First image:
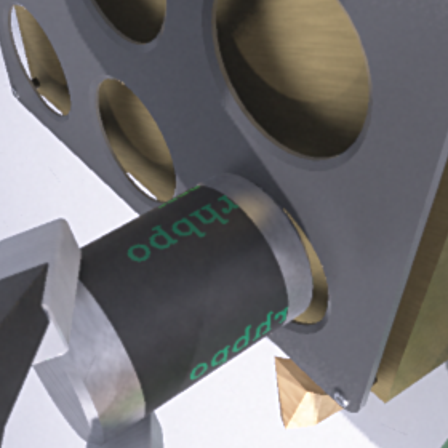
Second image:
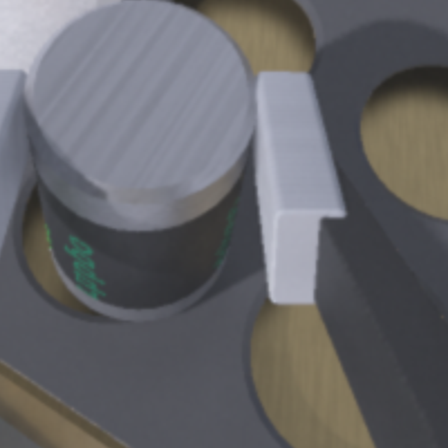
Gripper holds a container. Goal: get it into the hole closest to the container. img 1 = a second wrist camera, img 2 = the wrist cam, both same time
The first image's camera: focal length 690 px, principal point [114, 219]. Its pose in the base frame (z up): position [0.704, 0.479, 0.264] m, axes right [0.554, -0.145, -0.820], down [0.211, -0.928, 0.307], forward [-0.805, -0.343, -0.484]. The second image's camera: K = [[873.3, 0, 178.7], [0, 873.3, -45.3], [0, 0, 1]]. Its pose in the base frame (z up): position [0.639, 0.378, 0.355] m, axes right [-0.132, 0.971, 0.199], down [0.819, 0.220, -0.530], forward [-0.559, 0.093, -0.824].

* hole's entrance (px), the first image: [262, 256]
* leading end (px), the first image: [258, 242]
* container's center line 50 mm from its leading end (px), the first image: [105, 334]
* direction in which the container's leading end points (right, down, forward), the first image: [0.83, -0.44, 0.34]
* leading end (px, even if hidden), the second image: [140, 230]
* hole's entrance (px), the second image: [114, 218]
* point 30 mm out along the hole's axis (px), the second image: [106, 163]
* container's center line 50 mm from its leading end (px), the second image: [140, 131]
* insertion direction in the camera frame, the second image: [0.00, 0.64, 0.77]
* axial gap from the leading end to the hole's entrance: 0.0018 m
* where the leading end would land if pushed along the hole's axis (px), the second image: [140, 233]
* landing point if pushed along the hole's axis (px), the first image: [263, 239]

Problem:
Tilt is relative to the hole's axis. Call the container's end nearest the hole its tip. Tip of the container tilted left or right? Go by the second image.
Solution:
Left

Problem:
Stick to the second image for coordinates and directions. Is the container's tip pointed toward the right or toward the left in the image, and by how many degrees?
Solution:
Toward the left, 2°

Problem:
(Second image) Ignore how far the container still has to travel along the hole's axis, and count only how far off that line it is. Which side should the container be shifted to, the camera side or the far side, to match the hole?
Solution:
The far side, 4.8 mm.

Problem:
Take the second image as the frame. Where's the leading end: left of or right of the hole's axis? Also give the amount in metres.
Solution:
right, 0.0058 m

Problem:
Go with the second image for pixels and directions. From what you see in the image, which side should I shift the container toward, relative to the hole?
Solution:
The left

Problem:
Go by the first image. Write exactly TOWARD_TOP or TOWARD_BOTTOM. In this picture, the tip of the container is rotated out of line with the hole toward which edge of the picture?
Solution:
TOWARD_BOTTOM
